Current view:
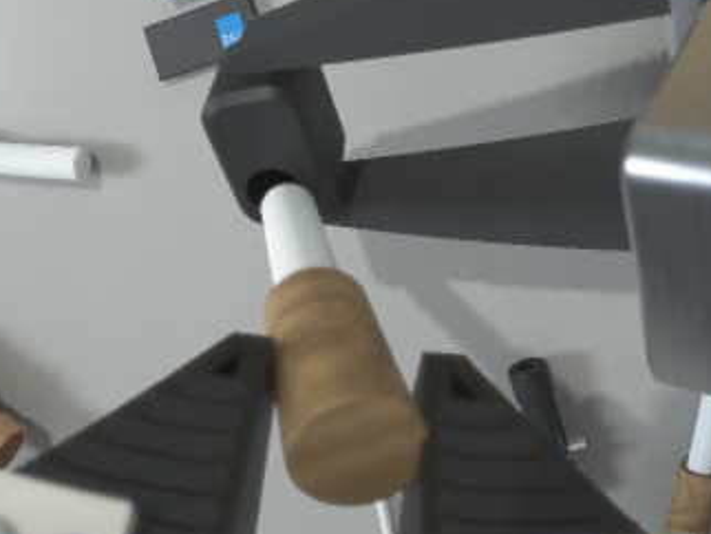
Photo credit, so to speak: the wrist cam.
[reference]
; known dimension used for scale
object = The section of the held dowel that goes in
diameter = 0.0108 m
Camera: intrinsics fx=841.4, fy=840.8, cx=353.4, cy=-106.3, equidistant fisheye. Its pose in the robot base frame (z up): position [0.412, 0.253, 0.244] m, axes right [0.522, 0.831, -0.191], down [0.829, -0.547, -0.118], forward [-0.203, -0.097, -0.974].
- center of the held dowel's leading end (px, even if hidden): (287, 207)
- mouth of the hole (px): (274, 191)
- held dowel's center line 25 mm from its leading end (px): (299, 251)
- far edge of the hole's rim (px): (270, 212)
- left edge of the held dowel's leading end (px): (267, 203)
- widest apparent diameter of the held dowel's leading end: 42 px
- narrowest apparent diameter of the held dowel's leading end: 39 px
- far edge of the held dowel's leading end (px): (285, 226)
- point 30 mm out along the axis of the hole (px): (252, 295)
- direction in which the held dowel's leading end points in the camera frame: [-0.16, 0.04, 0.99]
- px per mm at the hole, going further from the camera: 3.6
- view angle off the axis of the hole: 41 degrees
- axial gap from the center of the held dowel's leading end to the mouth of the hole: 3.1 mm
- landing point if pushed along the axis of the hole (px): (289, 197)

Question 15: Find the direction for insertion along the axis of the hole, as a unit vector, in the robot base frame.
[-0.44, 0.14, -0.89]

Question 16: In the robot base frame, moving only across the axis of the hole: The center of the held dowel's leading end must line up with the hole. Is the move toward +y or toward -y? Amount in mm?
1.8 mm -y

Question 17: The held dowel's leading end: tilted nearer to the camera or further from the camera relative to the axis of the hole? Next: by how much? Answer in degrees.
24 degrees further

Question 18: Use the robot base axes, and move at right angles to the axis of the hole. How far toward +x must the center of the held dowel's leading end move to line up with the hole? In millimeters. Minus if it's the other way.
-2.7

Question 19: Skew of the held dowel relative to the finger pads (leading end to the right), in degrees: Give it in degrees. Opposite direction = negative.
-11

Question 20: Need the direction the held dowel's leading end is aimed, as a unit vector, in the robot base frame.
[-0.25, -0.25, -0.94]
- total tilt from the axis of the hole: 25 degrees
